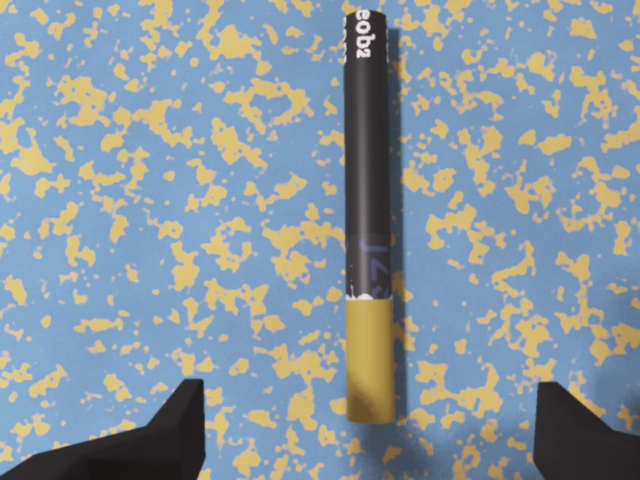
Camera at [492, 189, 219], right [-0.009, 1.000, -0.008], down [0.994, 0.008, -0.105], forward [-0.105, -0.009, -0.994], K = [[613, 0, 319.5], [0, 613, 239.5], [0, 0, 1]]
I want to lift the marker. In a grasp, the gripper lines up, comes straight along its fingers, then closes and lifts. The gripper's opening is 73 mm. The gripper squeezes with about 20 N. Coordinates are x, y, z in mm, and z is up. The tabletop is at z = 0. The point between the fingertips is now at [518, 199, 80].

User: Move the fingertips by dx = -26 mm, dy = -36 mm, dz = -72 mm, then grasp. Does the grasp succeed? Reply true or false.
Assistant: false
